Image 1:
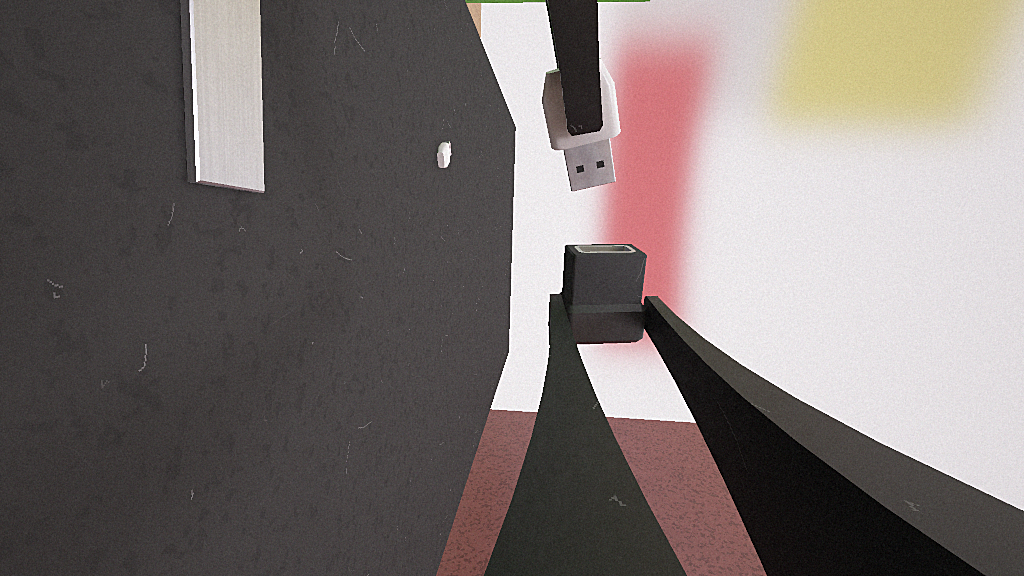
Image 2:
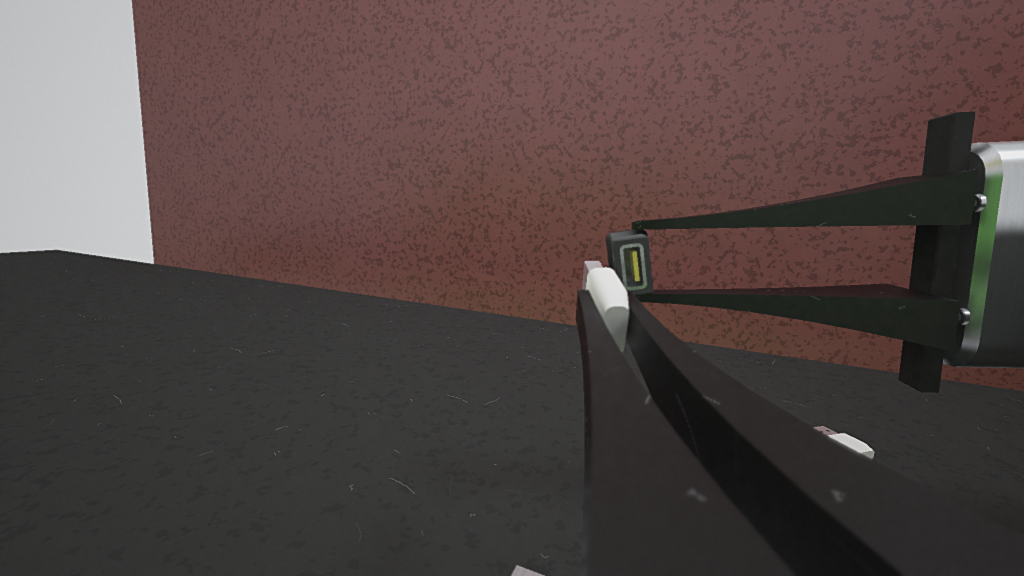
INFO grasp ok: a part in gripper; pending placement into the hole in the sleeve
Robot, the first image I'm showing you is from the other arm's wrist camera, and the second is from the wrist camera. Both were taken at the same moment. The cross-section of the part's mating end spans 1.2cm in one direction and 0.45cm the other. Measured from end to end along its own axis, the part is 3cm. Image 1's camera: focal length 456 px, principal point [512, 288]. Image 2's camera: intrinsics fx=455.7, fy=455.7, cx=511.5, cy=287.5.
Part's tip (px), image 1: [592, 184]
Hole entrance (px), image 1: [604, 249]
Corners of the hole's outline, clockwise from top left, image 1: [577, 246], [625, 246], [632, 251], [583, 252]
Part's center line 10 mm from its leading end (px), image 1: [586, 148]
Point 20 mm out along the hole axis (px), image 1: [611, 168]
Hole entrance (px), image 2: [633, 267]
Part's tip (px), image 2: [590, 279]
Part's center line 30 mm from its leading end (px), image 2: [614, 330]
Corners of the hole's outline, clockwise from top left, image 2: [622, 248], [639, 246], [643, 285], [627, 287]
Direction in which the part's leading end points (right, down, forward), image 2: [-0.04, -0.41, 0.91]
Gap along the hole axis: 15 mm
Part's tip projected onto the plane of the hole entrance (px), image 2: [590, 273]
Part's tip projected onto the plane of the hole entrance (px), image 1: [588, 236]
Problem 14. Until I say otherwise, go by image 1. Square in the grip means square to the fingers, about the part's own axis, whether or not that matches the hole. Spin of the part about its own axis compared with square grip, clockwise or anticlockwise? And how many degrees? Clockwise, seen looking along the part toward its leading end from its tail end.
0°
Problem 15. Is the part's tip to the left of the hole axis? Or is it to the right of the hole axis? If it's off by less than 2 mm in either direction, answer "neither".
Left
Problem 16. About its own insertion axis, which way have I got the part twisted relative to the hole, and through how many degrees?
Clockwise, through 10 degrees.
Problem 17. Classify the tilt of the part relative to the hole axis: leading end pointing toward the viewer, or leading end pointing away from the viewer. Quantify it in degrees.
Away, 14°
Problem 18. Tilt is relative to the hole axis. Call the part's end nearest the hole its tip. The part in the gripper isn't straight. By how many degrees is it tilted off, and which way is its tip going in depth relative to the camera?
14°, tip away from the camera
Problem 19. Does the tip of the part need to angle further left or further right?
Further left
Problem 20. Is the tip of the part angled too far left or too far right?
Too far right
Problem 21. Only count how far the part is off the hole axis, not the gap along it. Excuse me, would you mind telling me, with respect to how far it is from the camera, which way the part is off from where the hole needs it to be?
Too far from the camera
